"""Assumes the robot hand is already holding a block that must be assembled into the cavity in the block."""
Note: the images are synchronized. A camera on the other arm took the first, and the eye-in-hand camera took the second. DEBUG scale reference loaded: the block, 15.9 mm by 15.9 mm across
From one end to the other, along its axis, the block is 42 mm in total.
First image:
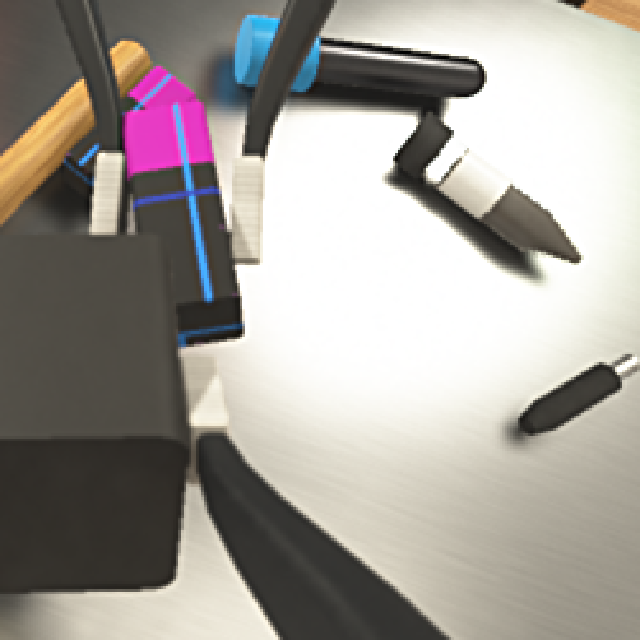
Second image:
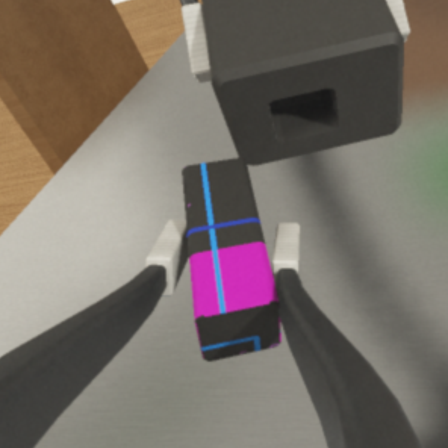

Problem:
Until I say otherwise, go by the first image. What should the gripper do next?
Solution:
Swing the block's back end 4° right and 13° to the far side, pivoting on its tip. Twist it 10° counterclockwise, as seen from its back end. Move the block 25.0 mm left and 11.2 mm to the near side. Then slide it straight in.
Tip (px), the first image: (197, 325)
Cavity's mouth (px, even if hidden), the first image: (41, 316)
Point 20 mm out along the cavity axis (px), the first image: (46, 226)
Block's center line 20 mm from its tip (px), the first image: (181, 226)
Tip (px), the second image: (216, 184)
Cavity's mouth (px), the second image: (305, 116)
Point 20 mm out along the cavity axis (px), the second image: (322, 183)
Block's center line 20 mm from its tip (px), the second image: (226, 244)
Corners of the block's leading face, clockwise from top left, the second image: (180, 165), (246, 155), (250, 201), (189, 211)
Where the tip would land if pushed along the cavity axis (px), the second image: (214, 163)
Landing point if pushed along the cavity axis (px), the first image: (200, 357)
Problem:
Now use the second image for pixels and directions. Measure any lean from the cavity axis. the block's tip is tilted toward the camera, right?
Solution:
no
